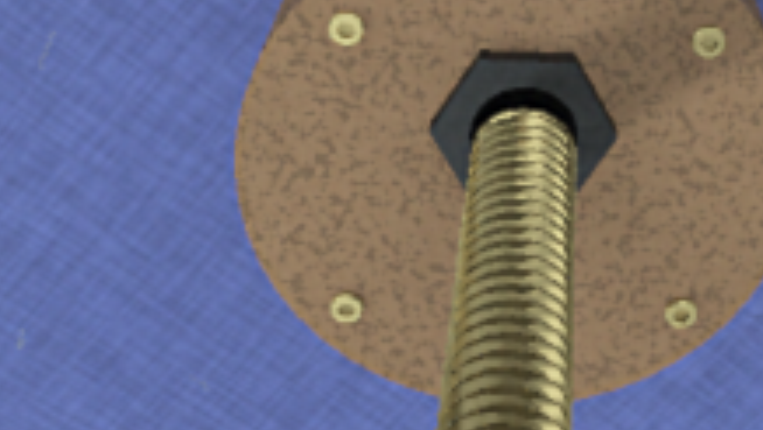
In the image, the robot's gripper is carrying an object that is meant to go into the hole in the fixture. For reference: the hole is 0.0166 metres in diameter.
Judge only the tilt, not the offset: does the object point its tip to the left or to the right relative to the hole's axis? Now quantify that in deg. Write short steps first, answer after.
Tip at (524, 149)
50 mm back along its center line: (507, 387)
If it were straight, that would be at (524, 352)
The difference has a component of 17.1 px to the left
At about 8.42 px/mm, that's 17.1 / 8.42 = 2.0 mm
Its rear end leans asin(2.0 / 50) = 2° that way, so its tip points to the right
=> 2° right
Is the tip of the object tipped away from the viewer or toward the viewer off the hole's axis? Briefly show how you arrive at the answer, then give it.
If it were straight, the object would be seen about 28° from end-on
It's seen about 35° from end-on
Its rear end leans 35 - 28 = 7° away from the viewer, so its tip points toward the viewer
=> toward
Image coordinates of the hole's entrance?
(524, 135)
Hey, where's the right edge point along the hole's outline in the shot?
(578, 135)
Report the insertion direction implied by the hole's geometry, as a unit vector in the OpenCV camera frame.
[-0.08, -0.37, 0.93]
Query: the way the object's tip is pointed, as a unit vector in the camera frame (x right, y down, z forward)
[-0.04, -0.46, 0.88]
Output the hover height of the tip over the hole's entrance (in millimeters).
2.8
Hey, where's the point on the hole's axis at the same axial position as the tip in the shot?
(524, 144)
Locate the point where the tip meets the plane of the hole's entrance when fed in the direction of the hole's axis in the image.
(524, 141)
